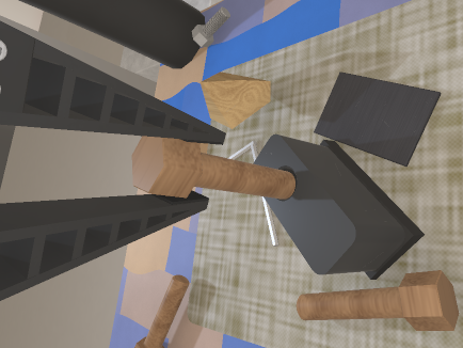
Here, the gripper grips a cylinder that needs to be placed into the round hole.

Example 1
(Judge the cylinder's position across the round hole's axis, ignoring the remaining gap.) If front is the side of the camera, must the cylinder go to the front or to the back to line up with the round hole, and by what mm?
To the back, 4.3 mm.
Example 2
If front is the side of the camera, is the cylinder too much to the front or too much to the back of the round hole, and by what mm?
Too much to the front, 4.3 mm.
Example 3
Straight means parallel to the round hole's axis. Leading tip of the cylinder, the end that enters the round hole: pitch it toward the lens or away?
Toward the lens
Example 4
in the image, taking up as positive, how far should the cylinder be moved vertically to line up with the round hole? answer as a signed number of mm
+1.0 mm
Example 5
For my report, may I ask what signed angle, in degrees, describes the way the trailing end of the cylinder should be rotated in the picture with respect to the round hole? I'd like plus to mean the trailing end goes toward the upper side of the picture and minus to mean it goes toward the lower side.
-2°
